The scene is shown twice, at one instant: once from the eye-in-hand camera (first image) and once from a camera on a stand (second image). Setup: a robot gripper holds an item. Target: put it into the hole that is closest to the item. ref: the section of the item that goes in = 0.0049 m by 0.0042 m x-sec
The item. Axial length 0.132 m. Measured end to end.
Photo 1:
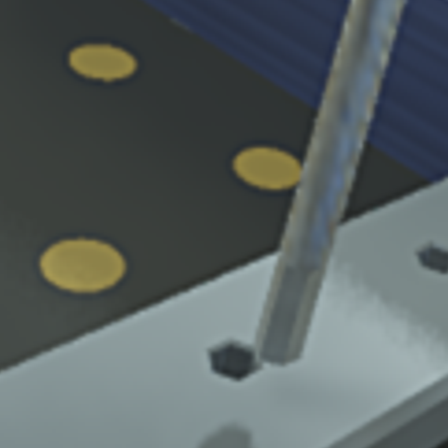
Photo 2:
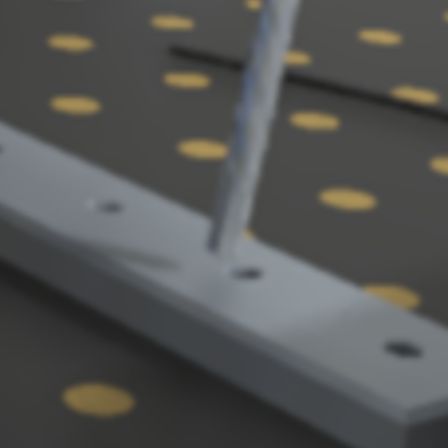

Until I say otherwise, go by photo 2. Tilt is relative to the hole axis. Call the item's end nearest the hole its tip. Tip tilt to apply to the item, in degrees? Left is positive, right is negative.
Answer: -7°

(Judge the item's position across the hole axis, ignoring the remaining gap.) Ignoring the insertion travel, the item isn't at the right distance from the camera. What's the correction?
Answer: Move it farther from the camera.

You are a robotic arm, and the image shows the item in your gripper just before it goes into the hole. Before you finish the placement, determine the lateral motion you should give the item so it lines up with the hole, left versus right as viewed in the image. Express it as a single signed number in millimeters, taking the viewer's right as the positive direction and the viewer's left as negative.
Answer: +3.3 mm

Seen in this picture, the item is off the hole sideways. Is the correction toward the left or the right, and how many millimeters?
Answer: Toward the right, 3.3 mm

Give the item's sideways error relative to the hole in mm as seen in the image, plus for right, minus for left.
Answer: -3.3 mm
